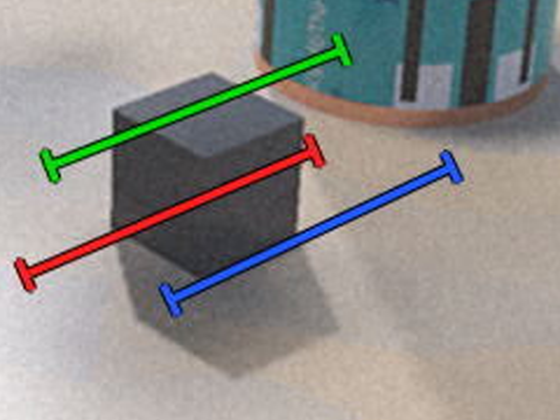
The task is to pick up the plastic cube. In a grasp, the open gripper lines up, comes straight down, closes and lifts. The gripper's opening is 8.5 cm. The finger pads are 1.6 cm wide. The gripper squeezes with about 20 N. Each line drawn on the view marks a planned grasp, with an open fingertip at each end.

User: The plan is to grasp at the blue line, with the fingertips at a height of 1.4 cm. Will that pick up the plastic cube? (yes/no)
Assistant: no
